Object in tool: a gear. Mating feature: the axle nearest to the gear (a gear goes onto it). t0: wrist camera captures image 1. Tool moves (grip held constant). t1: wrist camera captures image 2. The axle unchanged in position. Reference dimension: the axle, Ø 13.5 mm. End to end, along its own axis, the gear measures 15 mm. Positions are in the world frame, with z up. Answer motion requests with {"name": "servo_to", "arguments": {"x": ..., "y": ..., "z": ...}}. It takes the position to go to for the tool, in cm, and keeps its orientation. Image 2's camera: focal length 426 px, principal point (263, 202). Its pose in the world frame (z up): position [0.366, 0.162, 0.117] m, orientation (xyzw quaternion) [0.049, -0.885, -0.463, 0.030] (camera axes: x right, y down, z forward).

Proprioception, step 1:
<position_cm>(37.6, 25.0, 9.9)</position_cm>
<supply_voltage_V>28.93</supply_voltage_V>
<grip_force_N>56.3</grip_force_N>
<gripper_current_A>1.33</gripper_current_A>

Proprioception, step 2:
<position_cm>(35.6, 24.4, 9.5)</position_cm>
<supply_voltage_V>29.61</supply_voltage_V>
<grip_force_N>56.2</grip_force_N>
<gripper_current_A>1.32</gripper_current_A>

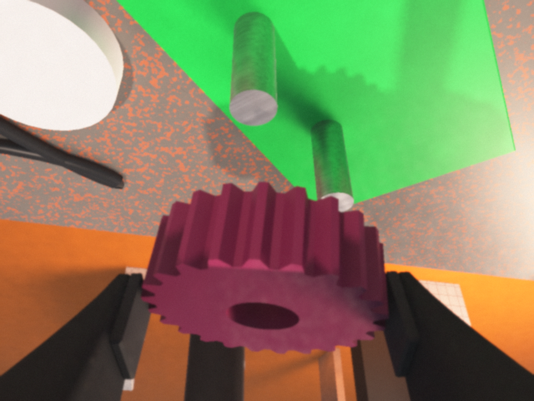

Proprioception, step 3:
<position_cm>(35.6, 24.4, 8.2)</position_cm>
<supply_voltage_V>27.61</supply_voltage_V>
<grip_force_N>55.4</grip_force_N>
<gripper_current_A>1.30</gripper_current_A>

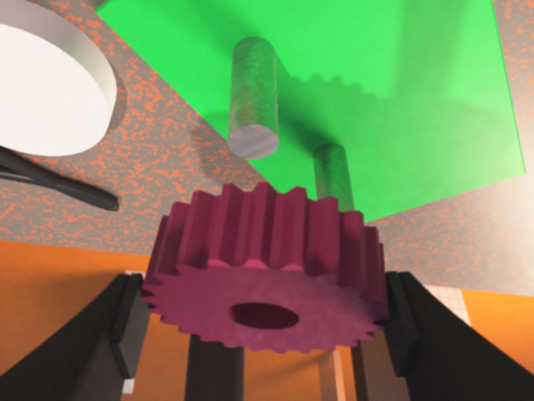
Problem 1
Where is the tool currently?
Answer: (35.6, 24.4, 8.2)
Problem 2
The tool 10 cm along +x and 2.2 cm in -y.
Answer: {"name": "servo_to", "arguments": {"x": 45.6, "y": 22.2, "z": 8.2}}
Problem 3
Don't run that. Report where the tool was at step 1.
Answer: (37.6, 25.0, 9.9)
